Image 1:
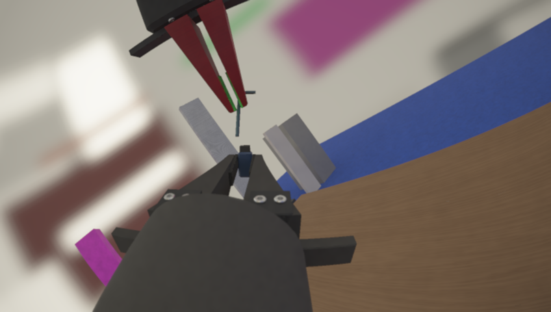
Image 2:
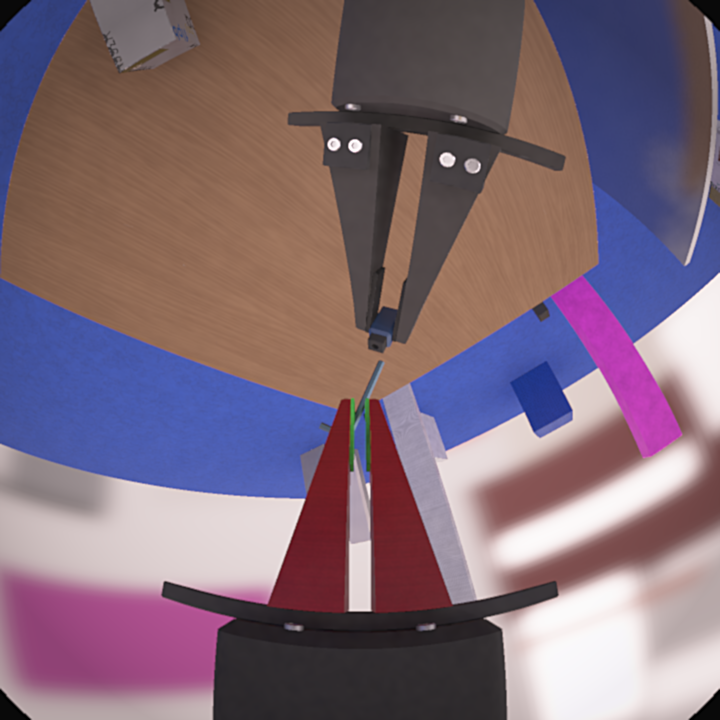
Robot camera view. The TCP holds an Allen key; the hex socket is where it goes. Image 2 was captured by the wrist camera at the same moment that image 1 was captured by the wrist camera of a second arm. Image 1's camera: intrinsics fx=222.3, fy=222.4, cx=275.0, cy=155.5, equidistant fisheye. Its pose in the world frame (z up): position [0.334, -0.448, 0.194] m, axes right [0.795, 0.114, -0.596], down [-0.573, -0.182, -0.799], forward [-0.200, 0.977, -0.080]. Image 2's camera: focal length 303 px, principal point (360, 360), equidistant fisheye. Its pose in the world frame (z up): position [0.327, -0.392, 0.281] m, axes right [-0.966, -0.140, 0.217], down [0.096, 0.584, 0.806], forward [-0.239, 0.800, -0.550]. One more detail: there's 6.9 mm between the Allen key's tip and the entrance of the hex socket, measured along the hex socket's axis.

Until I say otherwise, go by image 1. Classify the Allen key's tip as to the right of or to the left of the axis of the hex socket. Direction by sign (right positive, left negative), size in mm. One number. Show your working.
Tip at (237, 136), hex socket at (244, 145)
Gap along the axis ≈ 6.9 mm
Pushed straight in, it lands at (237, 145)
Its miss has a component of 7.4 px left
Scale that way ≈ 1.31 px/mm
Offset = 7.4 / 1.31 = 5.6 mm
=> -5.6
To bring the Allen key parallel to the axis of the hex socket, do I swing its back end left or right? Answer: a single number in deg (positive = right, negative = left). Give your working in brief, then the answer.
Tip at (237, 136)
20 mm back along its center line: (238, 111)
If it were straight, that would be at (236, 110)
The difference has a component of 1.8 px right
At about 1.3 px/mm, that's 1.8 / 1.3 = 1.4 mm
Its back end leans asin(1.4 / 20) = 4° that way, so its tip points left
=> -4
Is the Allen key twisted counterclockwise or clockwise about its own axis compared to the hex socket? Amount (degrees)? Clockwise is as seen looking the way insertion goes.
Unclear from this view: probably between 51° clockwise and 1° counterclockwise. A closer look or another angle would help.
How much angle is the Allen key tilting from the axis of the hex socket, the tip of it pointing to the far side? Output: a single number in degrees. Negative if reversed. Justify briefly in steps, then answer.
If it were straight, the Allen key would be seen about 87° from end-on
It's seen about 103° from end-on
Its back end leans 103 - 87 = 16° to the far side, so its tip points to the near side
=> -16
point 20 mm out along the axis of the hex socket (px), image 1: (244, 119)
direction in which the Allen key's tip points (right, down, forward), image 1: [-0.01, 0.99, -0.15]
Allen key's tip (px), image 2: (381, 361)
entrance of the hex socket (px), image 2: (375, 346)
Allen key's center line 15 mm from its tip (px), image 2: (368, 391)
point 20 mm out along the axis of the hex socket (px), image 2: (358, 380)
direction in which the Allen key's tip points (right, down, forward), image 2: [0.40, -0.87, 0.29]
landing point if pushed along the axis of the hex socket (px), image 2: (386, 350)
